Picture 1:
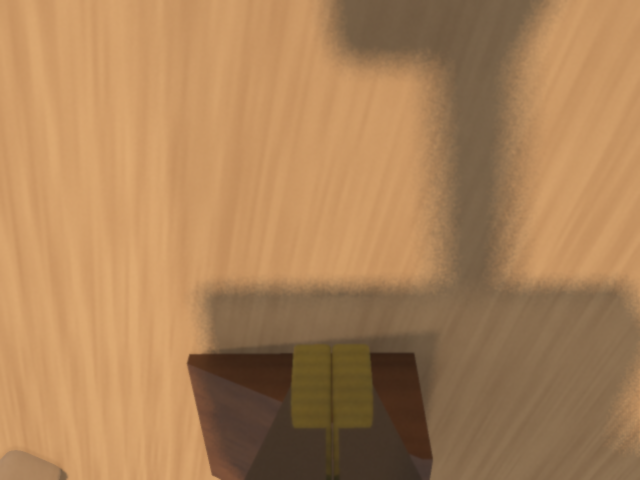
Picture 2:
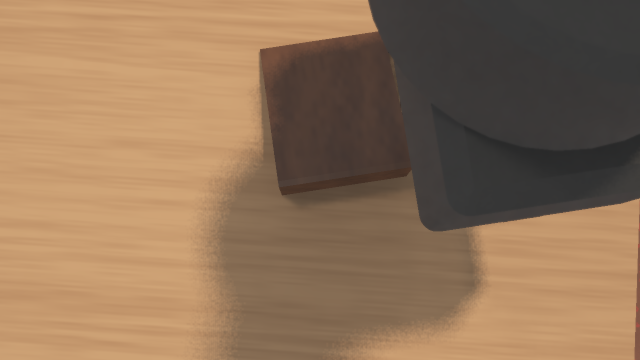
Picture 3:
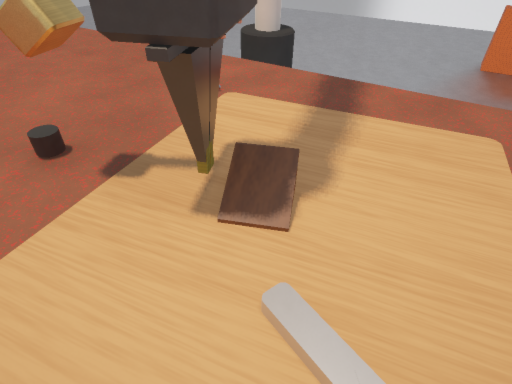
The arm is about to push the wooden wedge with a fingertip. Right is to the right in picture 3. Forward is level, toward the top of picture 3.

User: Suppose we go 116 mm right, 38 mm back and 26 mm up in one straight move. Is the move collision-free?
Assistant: No.
